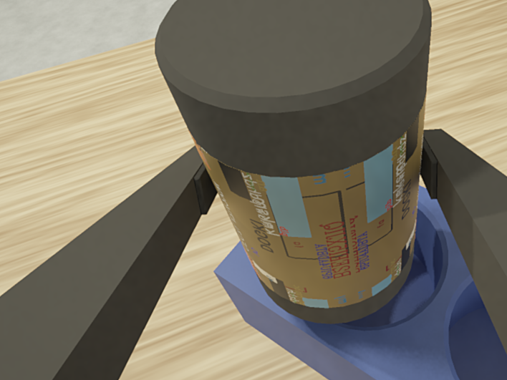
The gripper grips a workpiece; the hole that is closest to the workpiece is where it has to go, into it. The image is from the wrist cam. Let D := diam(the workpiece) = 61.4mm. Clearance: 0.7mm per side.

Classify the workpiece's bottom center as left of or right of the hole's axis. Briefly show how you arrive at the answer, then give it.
Bottom at (334, 248), hole at (366, 249)
Gap along the axis ≈ 10.8 mm
Pushed straight in, it lands at (336, 261)
Its miss has a component of 31.1 px left
Scale that way ≈ 2.43 px/mm
Offset = 31.1 / 2.43 = 12.8 mm
=> left

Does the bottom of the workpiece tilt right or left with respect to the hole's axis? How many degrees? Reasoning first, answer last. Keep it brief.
Bottom at (334, 248)
50 mm back along its center line: (319, 167)
If it were straight, that would be at (321, 169)
The difference has a component of 1.4 px left
At about 3.25 px/mm, that's 1.4 / 3.25 = 0.4 mm
Its top leans asin(0.4 / 50) = 0° that way
=> 0°

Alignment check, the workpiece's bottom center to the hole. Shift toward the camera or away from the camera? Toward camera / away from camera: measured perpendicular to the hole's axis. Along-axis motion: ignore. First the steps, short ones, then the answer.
Bottom at (334, 248), hole at (366, 249)
Gap along the axis ≈ 10.8 mm
Pushed straight in, it lands at (336, 261)
Its miss has a component of 8.2 px toward the camera
Scale that way ≈ 2.19 px/mm
Offset = 8.2 / 2.19 = 3.7 mm
=> away

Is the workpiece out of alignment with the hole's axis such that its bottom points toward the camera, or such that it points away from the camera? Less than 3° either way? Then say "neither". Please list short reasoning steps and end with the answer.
If it were straight, the workpiece would be seen about 29° from end-on
It's seen about 30° from end-on
Its top leans 30 - 29 = 1° away from the camera, so its bottom points toward the camera
=> neither
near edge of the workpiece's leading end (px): (339, 319)
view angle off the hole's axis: 28°
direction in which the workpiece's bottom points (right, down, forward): [0.08, 0.64, 0.76]
